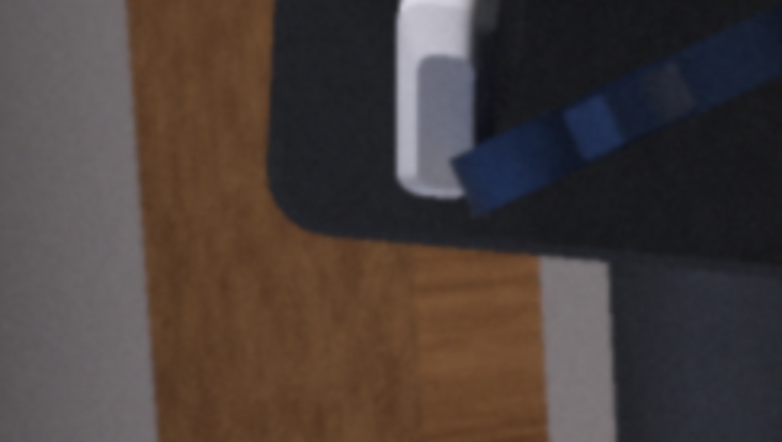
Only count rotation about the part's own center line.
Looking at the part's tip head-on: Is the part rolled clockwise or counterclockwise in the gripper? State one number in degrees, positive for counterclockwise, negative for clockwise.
30
